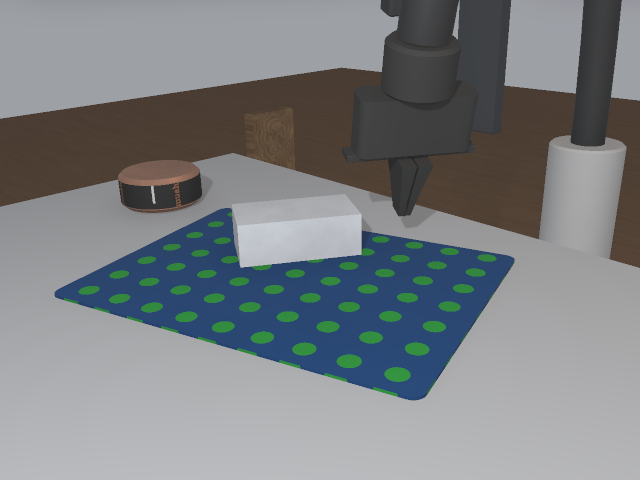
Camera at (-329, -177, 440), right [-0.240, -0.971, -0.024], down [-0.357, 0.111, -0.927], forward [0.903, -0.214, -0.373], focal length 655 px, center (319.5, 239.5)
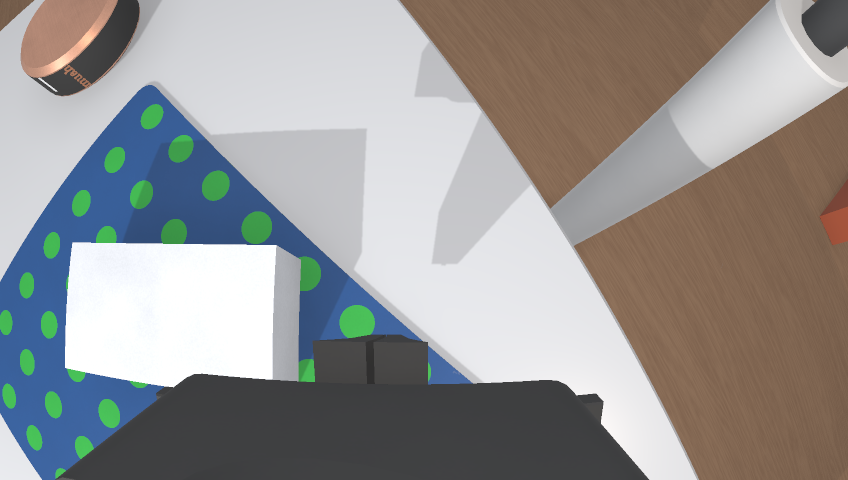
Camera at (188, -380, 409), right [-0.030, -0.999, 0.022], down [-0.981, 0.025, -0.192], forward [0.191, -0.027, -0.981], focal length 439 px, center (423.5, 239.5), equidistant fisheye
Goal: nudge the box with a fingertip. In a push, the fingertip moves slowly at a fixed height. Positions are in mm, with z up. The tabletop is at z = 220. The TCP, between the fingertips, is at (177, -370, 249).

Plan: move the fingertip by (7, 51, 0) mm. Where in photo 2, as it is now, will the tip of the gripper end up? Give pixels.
(252, 335)

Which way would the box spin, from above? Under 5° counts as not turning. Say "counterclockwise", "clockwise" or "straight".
straight

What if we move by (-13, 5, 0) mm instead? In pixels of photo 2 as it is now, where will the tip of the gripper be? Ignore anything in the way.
(373, 390)

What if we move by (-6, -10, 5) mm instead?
(415, 372)
